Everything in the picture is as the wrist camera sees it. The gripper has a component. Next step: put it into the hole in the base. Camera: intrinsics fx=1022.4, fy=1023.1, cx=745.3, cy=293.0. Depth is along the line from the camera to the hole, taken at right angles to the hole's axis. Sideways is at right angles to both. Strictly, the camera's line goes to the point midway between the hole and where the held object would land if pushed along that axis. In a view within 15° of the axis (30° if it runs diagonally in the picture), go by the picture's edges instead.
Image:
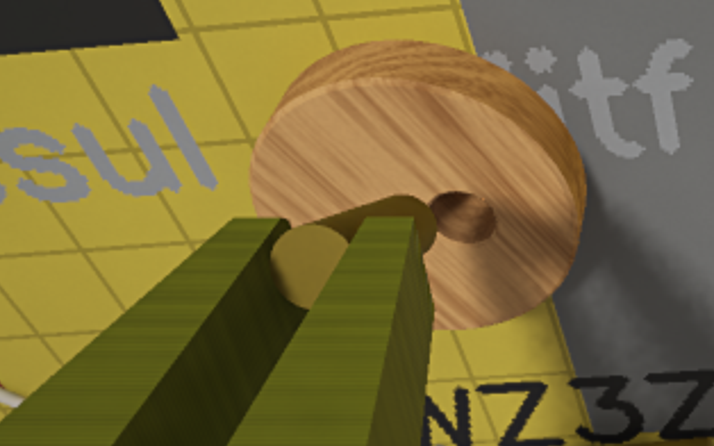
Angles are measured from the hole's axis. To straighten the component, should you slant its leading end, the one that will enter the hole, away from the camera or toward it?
toward

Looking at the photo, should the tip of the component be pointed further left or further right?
It should be pointed further left.

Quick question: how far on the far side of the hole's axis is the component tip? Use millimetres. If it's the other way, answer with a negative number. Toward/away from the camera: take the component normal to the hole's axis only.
-11.4

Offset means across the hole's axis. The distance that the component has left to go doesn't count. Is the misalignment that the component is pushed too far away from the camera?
No

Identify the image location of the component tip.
(403, 227)

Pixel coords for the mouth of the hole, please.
(461, 220)

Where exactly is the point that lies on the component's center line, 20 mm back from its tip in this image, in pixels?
(354, 249)

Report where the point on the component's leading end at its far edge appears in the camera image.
(389, 256)

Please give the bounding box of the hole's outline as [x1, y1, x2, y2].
[428, 194, 495, 245]

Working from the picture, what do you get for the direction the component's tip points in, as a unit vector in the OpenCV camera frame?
[-0.04, -0.19, 0.98]

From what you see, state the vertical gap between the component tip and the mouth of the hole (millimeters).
17.9

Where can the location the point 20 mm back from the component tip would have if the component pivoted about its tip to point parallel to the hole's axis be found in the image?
(363, 333)

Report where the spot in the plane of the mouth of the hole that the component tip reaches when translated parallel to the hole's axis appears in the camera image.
(433, 149)

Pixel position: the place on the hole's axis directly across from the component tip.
(436, 299)
